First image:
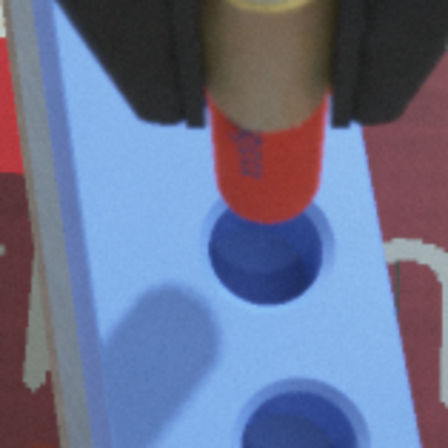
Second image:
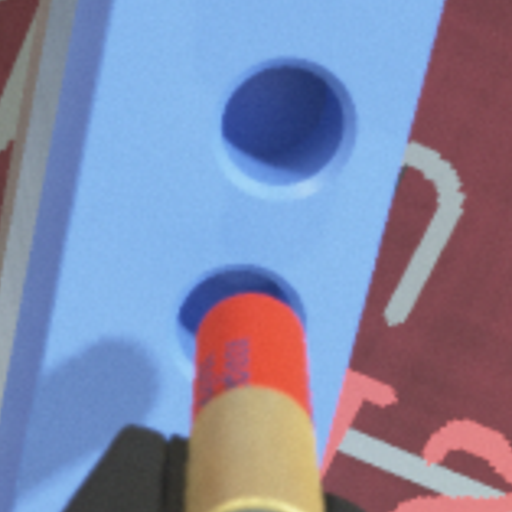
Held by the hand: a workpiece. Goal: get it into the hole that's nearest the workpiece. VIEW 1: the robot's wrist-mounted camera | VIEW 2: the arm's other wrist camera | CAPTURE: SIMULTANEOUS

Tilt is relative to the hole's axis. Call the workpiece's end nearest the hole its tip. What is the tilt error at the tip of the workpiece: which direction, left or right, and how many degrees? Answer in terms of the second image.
Right, 6°

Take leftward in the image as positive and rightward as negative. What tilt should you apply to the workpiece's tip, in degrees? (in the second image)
6°

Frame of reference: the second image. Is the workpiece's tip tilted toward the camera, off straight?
No.

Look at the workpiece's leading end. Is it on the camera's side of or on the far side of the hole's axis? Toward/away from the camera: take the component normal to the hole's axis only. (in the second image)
camera's side

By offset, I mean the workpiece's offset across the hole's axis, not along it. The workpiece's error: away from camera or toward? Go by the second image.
Toward the camera.
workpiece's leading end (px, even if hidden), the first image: (268, 174)
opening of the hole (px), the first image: (267, 246)
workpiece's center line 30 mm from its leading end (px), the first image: (268, 32)
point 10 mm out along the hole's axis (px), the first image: (281, 213)
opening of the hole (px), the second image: (236, 330)
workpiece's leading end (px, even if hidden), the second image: (250, 344)
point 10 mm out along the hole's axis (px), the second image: (249, 370)
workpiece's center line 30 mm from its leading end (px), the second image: (253, 482)
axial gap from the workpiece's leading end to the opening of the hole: 12 mm
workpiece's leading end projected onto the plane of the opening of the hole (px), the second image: (234, 297)
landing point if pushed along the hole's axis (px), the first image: (253, 216)
